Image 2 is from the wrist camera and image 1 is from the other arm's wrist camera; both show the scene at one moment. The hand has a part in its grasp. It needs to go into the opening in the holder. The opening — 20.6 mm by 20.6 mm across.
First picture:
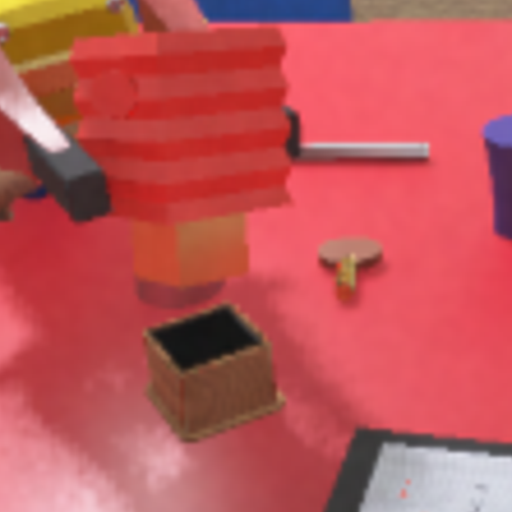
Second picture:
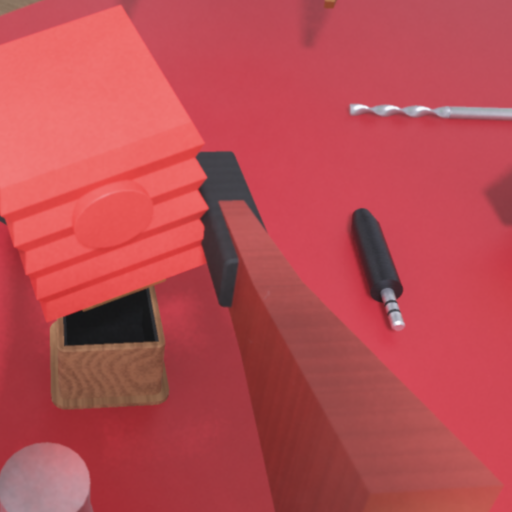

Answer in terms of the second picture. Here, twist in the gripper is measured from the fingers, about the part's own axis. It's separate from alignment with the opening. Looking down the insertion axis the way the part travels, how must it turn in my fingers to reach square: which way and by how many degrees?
Clockwise, 14.5 degrees
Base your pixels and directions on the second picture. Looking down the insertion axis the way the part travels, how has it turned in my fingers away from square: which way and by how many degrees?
Counterclockwise, 14.5 degrees
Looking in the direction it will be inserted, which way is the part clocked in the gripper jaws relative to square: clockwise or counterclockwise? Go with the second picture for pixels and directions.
Counterclockwise
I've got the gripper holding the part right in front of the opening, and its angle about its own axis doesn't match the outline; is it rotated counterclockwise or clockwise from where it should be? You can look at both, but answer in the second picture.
It's rotated 13.2° counterclockwise from where it should be.
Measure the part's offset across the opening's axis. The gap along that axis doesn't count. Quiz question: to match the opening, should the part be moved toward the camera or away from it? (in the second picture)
Away from it
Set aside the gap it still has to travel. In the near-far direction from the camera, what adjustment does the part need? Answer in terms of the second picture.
Move it farther from the camera.
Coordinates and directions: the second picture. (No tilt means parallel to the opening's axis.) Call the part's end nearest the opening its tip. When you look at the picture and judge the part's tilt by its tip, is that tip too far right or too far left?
The tip is too far right.
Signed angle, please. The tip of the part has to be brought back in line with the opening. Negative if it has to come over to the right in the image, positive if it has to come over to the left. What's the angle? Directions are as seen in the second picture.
8.7°
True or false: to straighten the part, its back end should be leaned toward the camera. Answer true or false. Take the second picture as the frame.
false
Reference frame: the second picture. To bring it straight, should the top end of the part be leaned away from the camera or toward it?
Lean it 16.0 degrees away from the camera.
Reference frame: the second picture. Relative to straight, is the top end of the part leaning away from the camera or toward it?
It leans 16.0 degrees toward the camera.
